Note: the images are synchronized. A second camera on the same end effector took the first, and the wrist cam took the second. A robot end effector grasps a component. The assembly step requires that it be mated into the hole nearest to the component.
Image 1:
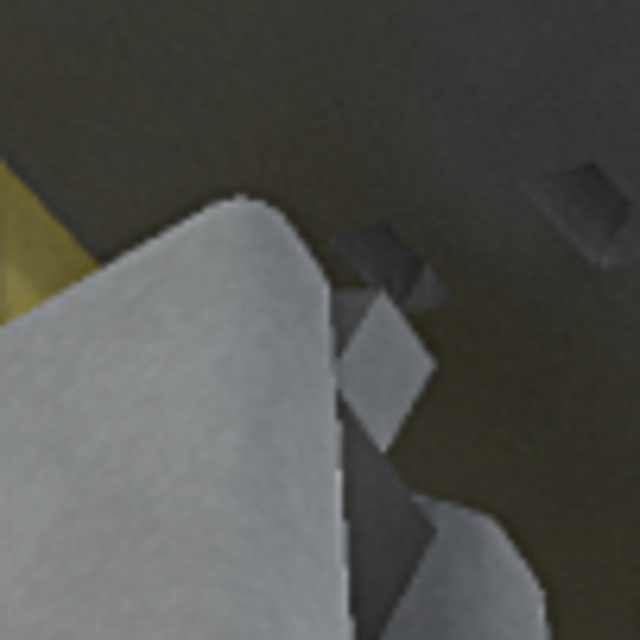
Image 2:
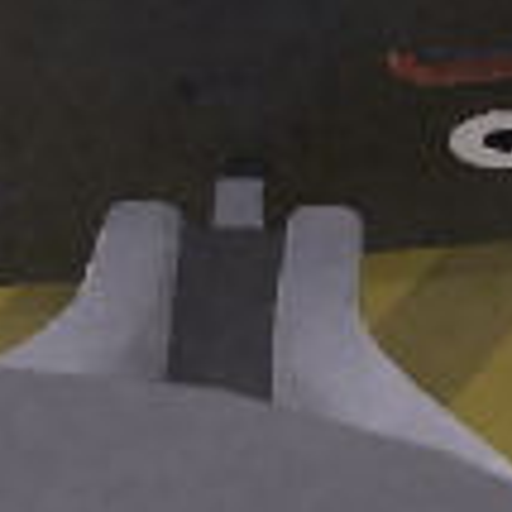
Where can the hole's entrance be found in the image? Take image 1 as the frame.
[391, 268]
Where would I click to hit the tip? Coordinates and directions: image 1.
[374, 327]
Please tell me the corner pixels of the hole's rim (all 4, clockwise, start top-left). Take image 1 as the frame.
[326, 238], [386, 221], [459, 300], [397, 314]
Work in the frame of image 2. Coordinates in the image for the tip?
[240, 191]
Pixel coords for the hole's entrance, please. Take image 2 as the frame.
[245, 165]
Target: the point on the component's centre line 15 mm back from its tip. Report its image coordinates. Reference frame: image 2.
[226, 358]
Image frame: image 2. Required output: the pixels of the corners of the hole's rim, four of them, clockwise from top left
[215, 156], [264, 151], [276, 174], [227, 179]
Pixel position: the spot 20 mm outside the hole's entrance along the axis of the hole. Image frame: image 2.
[237, 394]
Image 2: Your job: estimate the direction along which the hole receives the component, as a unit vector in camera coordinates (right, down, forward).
[-0.02, -0.81, 0.59]
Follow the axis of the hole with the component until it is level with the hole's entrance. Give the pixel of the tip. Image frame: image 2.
[242, 157]
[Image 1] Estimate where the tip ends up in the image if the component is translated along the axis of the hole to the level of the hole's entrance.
[413, 264]
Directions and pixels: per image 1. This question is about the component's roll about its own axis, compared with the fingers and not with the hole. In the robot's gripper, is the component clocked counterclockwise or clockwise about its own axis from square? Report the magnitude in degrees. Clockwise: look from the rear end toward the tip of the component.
Hard to tell from this view: somewhere between 15° clockwise and 15° counterclockwise. I'd look again from closer, or from another side.
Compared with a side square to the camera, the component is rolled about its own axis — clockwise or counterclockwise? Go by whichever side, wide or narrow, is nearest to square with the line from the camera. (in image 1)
Clockwise
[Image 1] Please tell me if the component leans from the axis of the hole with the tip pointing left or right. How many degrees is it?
Left, 1°
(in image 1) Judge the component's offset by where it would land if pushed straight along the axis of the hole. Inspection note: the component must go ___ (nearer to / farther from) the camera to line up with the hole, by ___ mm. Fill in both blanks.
Farther from, 1 mm
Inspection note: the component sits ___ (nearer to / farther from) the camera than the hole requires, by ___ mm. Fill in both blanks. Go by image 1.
Nearer to, 1 mm
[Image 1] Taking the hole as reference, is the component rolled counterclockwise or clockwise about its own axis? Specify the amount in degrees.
Hard to tell from this view: probably between 26° clockwise and 3° counterclockwise. I'd look again from closer, or from another side.
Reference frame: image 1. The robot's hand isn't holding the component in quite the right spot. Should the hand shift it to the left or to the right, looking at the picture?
It should shift it to the left.
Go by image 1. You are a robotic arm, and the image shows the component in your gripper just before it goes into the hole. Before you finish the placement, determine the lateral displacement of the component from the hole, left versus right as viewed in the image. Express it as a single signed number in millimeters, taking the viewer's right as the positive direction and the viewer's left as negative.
+1 mm
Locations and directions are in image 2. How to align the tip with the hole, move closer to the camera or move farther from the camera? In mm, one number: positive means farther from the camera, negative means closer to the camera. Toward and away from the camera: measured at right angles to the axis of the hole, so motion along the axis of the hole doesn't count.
1
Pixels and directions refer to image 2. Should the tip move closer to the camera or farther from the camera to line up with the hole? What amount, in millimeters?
Farther, 1 mm
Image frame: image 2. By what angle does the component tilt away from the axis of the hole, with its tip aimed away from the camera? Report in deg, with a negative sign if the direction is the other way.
4
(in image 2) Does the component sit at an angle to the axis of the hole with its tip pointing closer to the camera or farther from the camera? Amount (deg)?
Farther, 4°
